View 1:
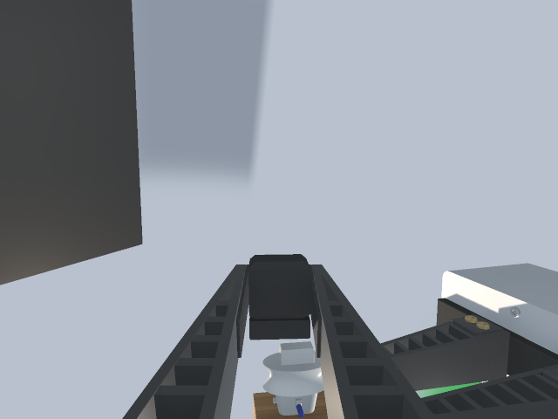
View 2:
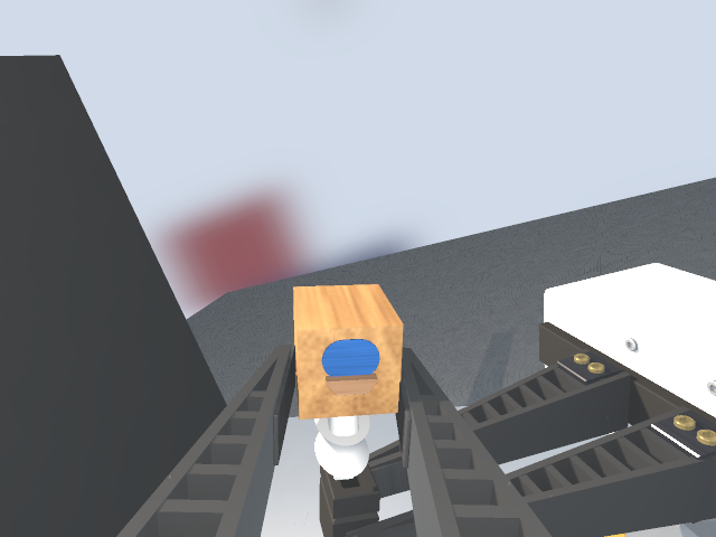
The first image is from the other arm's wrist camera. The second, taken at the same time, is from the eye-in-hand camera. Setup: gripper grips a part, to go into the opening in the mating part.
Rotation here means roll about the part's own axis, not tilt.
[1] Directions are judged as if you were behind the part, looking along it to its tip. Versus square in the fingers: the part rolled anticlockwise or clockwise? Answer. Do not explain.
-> Anticlockwise
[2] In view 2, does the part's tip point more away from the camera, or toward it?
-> Away
